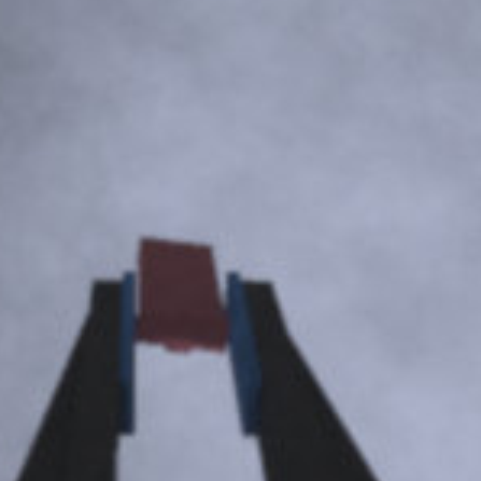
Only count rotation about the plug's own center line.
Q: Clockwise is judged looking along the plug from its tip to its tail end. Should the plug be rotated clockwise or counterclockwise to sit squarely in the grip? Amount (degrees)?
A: 8° clockwise
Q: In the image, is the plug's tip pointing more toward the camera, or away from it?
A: Away
